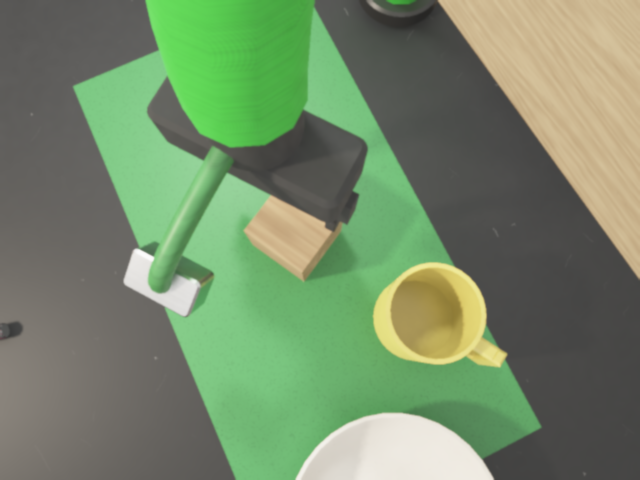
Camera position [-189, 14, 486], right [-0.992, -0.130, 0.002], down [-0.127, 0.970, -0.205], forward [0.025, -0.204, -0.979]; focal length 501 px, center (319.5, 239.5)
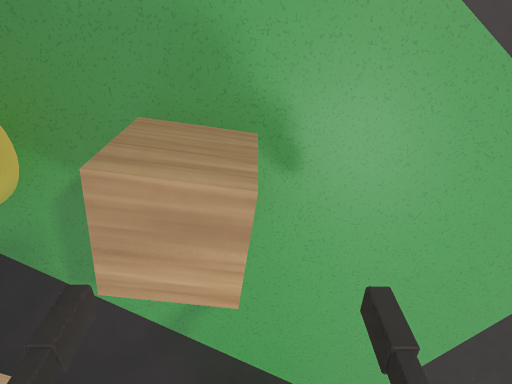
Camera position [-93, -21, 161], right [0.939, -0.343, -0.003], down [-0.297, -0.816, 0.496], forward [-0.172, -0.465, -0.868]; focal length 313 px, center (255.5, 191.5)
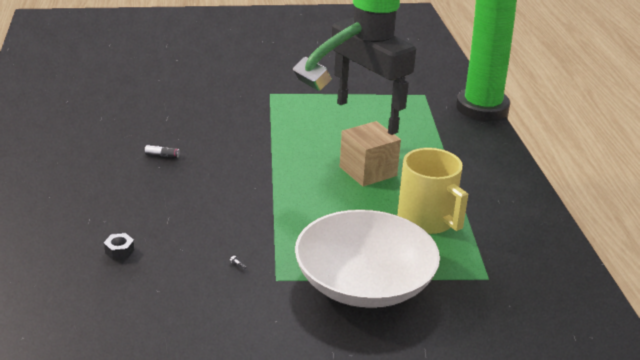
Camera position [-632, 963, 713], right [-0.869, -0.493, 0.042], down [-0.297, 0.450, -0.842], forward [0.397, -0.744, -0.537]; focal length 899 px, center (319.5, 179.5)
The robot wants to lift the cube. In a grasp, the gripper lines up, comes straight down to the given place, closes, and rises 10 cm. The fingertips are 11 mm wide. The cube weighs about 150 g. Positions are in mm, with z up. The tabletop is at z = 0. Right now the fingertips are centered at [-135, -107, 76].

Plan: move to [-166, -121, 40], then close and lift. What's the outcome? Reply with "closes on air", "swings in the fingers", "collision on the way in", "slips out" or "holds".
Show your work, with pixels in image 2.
Open fingertips: [92, 274] and [288, 275]
Their height above the table: 40 mm
Way in: clear.
The fingers overlap it by 23 mm from their tips.
They meet a corner or a slope.
That's too steep for friction to hold.
Answer: slips out

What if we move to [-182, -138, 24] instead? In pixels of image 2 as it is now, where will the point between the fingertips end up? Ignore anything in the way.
[184, 281]

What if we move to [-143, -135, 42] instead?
[241, 284]

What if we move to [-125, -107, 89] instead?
[253, 321]

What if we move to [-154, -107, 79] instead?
[183, 315]

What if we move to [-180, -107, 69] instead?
[134, 309]

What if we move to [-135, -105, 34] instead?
[234, 229]

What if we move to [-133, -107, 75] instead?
[235, 293]
